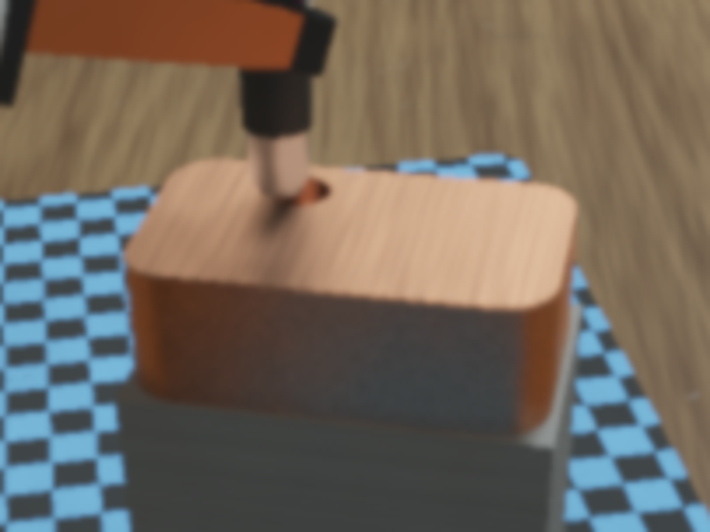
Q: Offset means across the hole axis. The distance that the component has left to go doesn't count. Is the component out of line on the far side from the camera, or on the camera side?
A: On the camera side, 3.0 mm.
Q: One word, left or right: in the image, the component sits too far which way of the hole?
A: left
